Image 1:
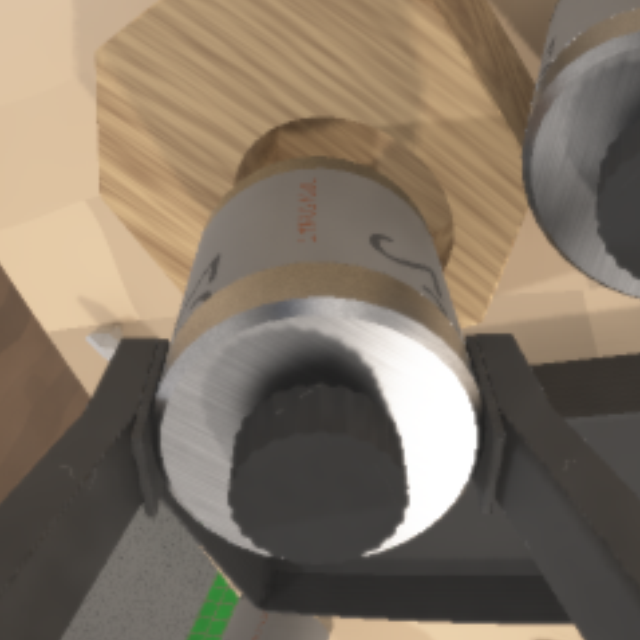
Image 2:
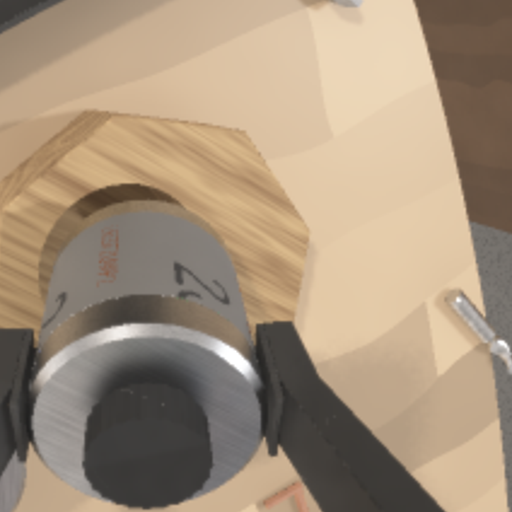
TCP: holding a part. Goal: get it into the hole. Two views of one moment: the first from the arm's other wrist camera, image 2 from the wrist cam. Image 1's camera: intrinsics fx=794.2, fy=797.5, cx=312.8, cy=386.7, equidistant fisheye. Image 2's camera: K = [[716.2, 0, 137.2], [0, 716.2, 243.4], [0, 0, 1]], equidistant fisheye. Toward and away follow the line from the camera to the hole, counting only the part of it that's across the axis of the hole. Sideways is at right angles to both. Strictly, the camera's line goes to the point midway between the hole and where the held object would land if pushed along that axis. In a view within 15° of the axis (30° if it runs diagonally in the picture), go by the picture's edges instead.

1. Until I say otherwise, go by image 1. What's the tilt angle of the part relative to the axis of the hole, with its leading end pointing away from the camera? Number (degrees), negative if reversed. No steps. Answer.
19
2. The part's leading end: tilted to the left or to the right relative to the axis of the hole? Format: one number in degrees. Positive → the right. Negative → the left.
-12
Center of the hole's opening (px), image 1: (340, 220)
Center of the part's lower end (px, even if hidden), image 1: (316, 266)
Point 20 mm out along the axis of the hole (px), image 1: (315, 266)
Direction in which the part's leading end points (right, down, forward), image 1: [0.00, -0.57, 0.82]
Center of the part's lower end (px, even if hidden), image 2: (143, 281)
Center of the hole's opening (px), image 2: (124, 270)
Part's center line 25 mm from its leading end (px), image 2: (144, 324)
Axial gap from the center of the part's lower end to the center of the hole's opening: 18.1 mm
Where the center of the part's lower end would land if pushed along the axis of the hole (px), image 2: (125, 266)
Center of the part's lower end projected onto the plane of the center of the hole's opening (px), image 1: (338, 224)
